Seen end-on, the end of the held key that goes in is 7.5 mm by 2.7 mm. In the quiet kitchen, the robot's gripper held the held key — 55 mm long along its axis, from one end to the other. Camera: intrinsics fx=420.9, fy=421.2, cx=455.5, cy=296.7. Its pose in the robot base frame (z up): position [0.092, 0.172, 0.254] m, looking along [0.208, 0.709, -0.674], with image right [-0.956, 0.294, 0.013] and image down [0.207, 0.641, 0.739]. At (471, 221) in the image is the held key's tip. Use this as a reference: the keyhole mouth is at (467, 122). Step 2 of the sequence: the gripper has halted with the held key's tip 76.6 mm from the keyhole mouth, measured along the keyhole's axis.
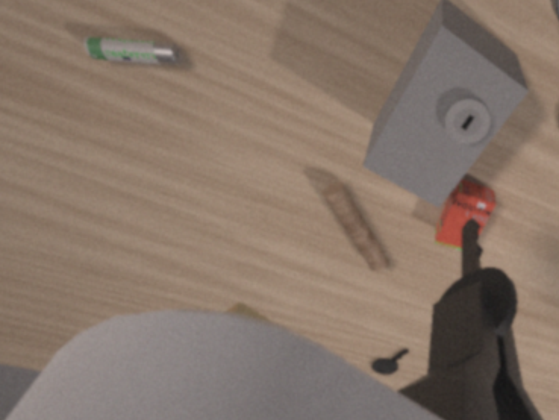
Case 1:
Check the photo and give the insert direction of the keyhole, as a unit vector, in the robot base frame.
[0.00, 0.00, -1.00]
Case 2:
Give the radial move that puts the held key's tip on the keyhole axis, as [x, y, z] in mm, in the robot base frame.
[-1.1, -0.4, 0.0]
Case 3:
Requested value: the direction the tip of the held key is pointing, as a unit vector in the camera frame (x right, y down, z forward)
[0.01, -0.76, 0.65]
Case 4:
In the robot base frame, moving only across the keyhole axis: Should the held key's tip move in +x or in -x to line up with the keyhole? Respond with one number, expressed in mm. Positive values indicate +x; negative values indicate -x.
-1.1
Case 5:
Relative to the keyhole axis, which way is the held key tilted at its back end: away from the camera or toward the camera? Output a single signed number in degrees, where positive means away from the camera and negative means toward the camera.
+2
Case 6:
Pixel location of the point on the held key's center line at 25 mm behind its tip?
(472, 271)
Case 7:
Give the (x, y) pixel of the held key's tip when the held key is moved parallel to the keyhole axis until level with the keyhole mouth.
(465, 124)
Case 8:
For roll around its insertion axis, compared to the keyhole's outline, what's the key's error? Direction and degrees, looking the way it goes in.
Clockwise 21°
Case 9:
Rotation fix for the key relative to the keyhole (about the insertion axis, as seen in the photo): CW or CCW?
CCW
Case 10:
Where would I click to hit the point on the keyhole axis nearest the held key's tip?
(474, 219)
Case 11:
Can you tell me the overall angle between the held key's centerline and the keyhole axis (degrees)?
2°
